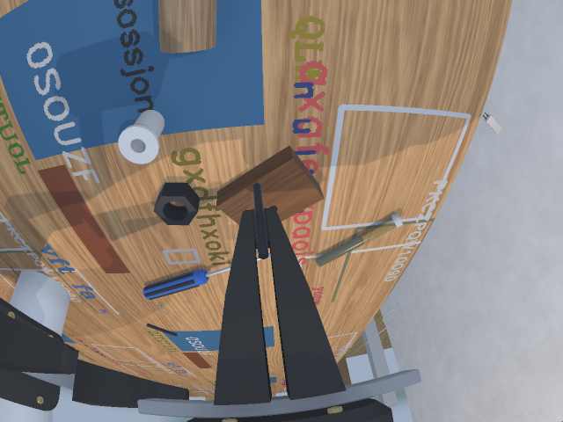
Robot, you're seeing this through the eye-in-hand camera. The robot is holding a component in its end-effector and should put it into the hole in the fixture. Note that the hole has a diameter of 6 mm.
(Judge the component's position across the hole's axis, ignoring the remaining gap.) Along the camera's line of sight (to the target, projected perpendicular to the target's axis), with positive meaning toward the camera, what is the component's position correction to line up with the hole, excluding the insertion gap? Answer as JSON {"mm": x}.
{"mm": -22.5}
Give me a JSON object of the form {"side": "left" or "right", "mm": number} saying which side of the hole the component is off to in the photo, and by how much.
{"side": "left", "mm": 7.9}
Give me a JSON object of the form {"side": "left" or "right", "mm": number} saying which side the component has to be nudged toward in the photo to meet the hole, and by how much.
{"side": "right", "mm": 7.9}
